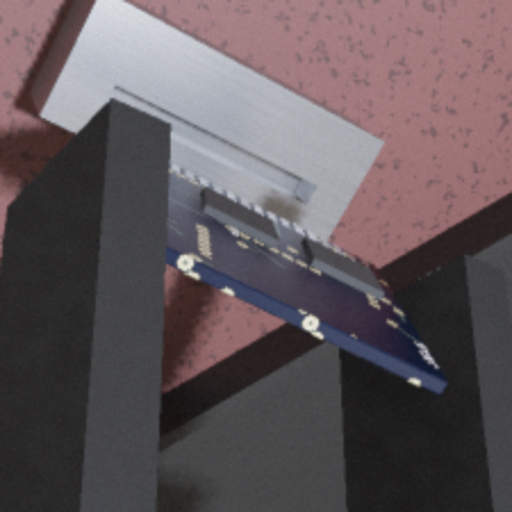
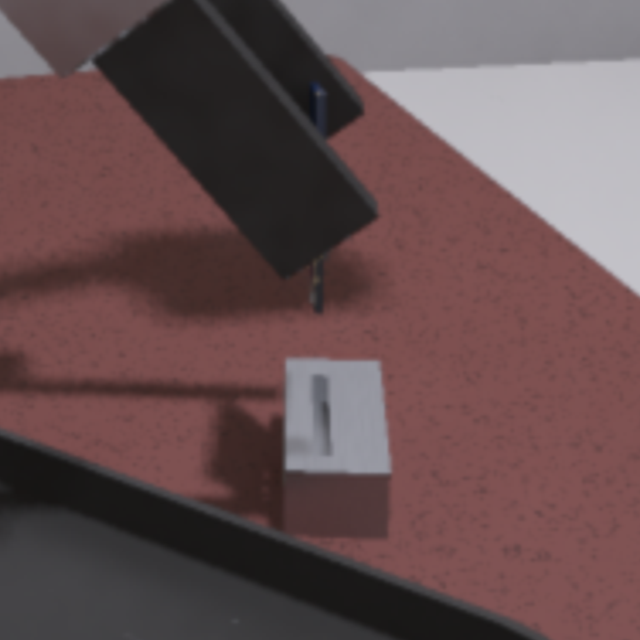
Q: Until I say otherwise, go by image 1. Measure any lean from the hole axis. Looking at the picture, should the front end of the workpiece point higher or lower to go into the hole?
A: higher

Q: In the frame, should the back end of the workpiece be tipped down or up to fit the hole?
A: down

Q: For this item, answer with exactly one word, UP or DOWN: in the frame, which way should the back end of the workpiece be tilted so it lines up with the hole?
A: DOWN

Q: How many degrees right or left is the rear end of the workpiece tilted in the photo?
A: 12° left.

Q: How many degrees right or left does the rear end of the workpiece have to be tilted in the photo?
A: 12° right.

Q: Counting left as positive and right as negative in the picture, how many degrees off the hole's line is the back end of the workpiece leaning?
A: 12°

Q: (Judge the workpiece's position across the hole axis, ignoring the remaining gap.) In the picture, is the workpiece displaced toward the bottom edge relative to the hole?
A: Yes

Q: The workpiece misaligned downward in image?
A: Yes

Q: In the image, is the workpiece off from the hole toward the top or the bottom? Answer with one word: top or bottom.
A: bottom
